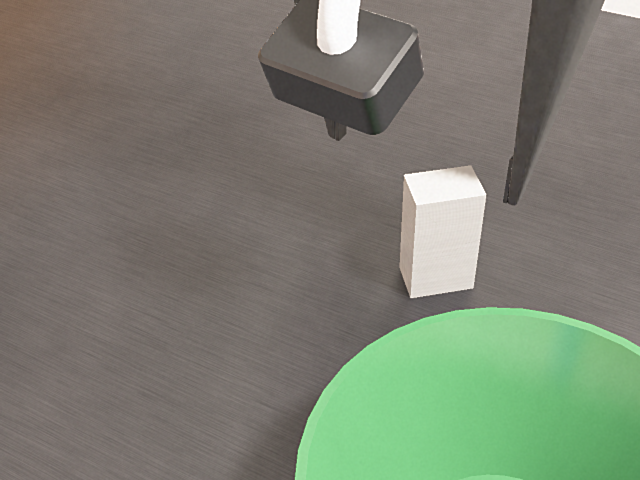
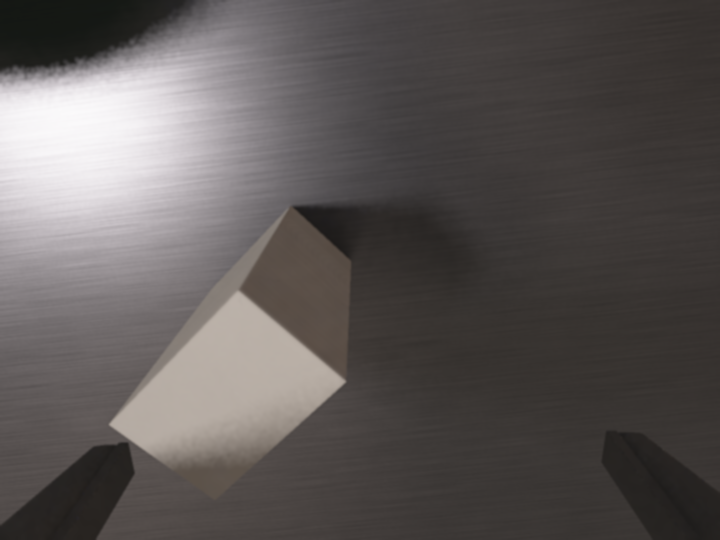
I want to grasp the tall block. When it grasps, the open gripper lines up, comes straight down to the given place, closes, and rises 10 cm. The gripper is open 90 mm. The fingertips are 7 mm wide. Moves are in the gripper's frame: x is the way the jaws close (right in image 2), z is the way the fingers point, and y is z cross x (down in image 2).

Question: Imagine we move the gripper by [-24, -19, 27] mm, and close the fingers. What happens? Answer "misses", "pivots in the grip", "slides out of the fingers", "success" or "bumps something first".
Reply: success
